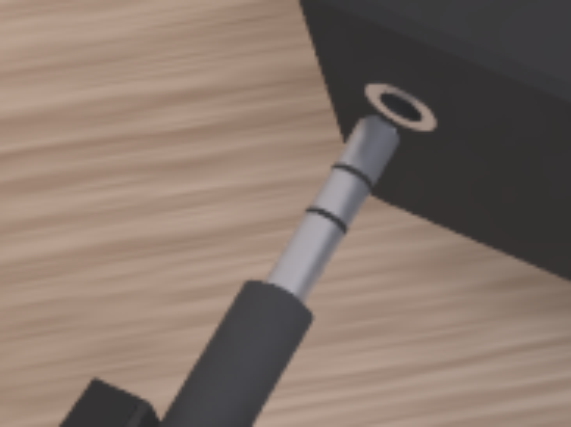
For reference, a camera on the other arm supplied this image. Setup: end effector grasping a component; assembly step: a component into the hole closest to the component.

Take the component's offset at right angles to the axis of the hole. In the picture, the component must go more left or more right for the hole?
More right

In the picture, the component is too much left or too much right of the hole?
Too much left

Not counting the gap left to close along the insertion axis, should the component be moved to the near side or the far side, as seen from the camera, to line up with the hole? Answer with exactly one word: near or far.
near

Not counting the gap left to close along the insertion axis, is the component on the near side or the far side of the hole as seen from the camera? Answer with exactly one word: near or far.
far

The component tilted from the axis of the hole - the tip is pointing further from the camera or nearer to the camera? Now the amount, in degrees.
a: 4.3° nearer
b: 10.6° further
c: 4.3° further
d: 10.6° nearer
c

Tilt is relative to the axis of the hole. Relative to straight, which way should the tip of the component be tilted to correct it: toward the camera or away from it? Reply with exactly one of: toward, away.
toward
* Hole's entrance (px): (400,107)
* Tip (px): (382,126)
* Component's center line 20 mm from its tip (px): (314,241)
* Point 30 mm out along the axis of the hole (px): (295,286)
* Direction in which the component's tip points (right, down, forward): [0.39, -0.79, 0.48]
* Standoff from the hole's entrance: 3 mm
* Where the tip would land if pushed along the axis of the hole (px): (391,110)
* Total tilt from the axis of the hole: 4.3°
